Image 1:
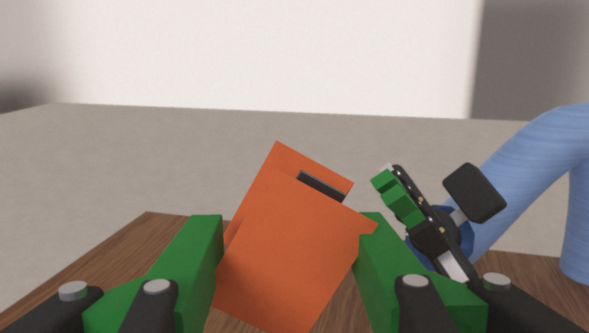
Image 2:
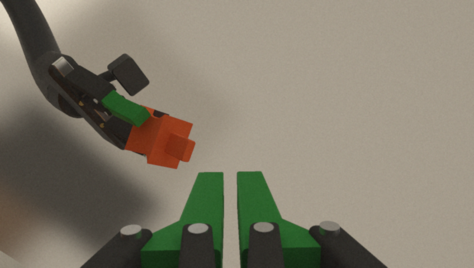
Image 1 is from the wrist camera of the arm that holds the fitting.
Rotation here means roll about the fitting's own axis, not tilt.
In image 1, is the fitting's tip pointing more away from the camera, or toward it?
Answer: Away

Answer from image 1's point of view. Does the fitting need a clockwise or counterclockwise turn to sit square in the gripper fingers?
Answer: Counterclockwise
